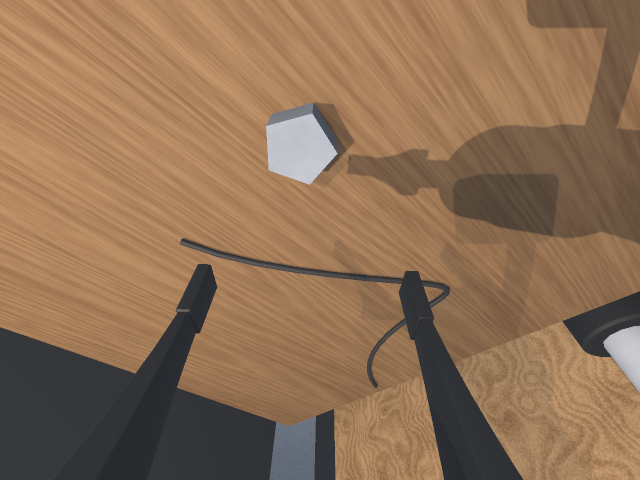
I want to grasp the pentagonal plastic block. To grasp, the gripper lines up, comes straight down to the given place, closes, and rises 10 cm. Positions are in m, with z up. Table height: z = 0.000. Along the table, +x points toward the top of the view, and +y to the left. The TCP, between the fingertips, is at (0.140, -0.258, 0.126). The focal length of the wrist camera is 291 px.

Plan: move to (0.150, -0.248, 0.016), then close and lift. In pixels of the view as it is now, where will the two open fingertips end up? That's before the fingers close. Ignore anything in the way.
(244, 147) and (356, 151)

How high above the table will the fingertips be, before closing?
0.016 m

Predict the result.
It's held firmly, and lifts cleanly.
